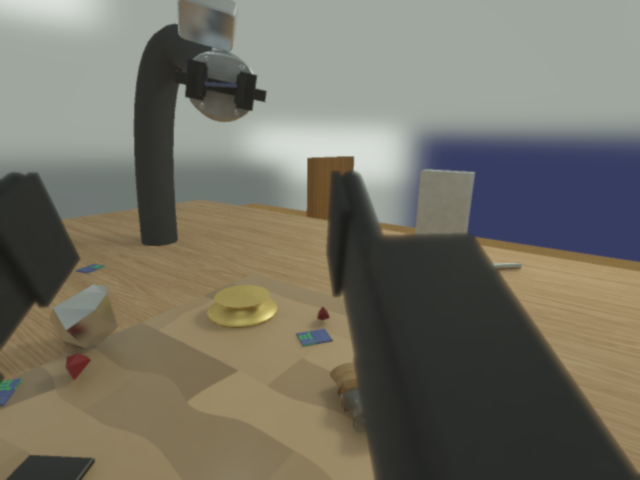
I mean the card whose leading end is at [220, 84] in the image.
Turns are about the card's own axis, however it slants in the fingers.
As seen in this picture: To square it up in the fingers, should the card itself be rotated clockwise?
Yes
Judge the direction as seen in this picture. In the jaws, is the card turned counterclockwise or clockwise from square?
Counterclockwise
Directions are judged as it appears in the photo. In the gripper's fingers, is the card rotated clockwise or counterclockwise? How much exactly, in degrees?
Counterclockwise, 9 degrees
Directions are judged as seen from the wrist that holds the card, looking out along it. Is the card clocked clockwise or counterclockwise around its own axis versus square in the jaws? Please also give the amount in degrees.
Clockwise, 9 degrees
